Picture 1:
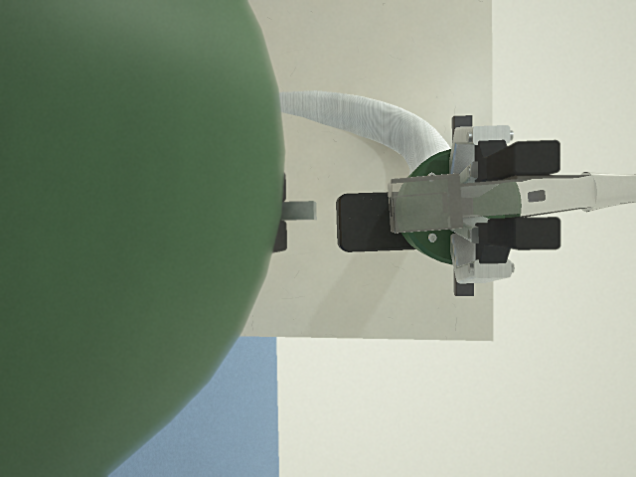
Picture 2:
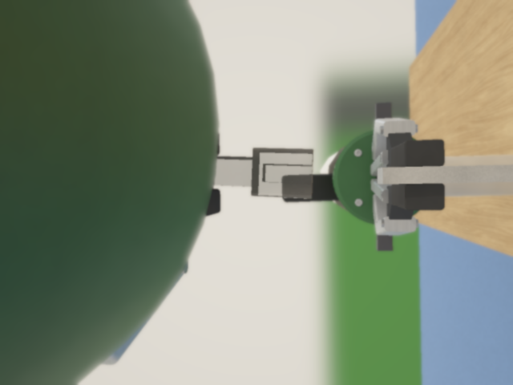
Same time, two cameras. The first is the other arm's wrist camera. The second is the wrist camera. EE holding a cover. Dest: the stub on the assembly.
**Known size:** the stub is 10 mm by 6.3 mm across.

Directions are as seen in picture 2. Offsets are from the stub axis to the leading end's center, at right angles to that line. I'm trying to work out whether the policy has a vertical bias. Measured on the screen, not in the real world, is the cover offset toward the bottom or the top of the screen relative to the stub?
Top

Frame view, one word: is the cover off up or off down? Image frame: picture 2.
up

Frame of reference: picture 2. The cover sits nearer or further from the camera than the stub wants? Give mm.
Nearer, 5 mm.

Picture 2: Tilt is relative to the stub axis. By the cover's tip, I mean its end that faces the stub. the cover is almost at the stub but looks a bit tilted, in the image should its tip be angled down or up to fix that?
its tip should be angled up.
